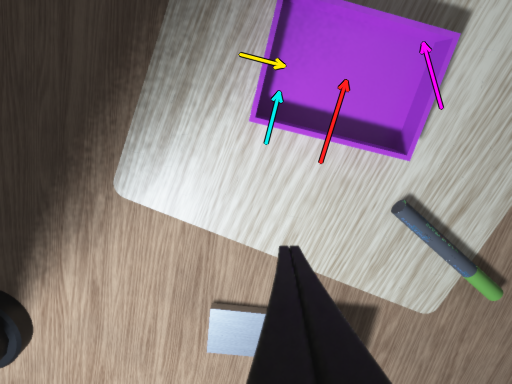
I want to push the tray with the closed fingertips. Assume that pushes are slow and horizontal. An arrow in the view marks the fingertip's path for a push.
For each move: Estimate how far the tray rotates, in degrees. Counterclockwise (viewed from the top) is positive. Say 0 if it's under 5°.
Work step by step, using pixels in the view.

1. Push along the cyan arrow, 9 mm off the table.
Center of mass: [344, 79]
Path: [266, 142] to [279, 92]
Looking along the push, its line passes 47 mm left of the center of mass.
Pushing on the left turns it clockwise.
Answer: -19
